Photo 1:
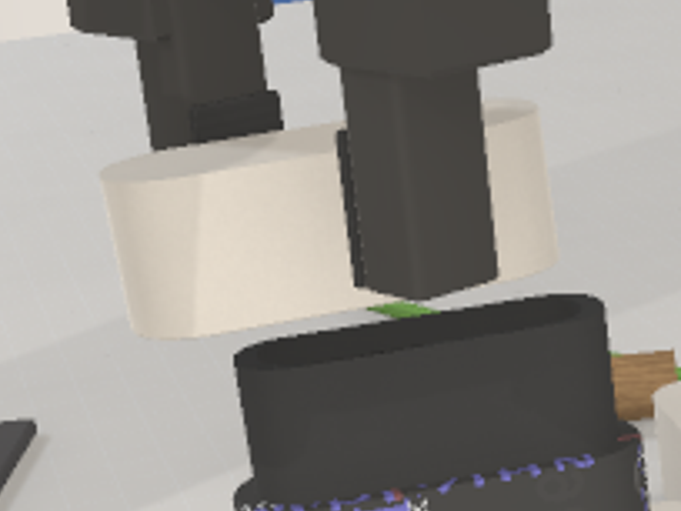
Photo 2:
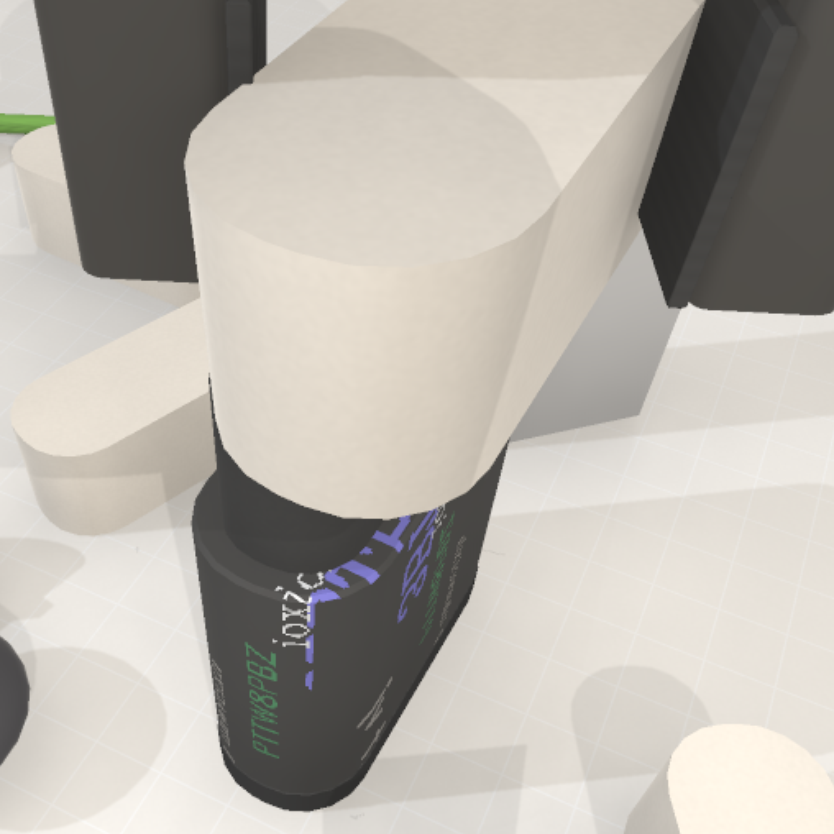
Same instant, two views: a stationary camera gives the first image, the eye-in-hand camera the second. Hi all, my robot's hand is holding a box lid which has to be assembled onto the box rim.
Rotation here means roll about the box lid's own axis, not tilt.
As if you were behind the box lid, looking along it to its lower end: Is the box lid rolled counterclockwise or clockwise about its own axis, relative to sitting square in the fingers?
clockwise
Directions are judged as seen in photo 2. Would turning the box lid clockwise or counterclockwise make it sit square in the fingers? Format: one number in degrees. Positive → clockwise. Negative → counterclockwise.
-28
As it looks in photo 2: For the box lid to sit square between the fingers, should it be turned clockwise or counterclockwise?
counterclockwise
